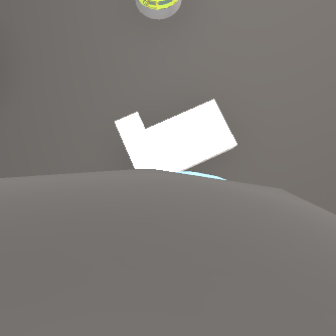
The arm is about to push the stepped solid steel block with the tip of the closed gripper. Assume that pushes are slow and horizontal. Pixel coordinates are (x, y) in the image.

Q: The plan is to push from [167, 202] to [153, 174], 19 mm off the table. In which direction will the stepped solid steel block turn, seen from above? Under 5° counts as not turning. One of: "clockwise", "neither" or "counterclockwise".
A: clockwise

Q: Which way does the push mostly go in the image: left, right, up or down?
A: up
